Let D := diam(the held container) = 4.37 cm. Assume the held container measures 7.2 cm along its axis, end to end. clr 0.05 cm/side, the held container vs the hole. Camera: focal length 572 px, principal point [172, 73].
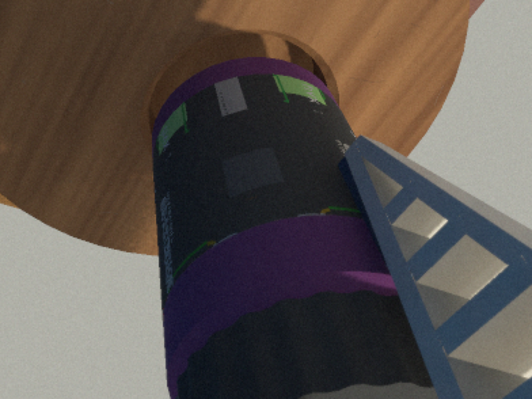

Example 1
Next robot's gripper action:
It's lined up and straight, so push it straight in.
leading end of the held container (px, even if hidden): [244, 133]
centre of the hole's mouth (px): [240, 118]
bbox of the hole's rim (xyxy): [148, 37, 331, 186]
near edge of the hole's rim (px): [217, 41]
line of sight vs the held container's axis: 39°
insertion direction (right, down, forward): [-0.07, -0.52, 0.85]
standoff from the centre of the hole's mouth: 6.4 mm
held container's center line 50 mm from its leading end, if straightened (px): [300, 324]
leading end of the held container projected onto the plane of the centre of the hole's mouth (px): [239, 117]
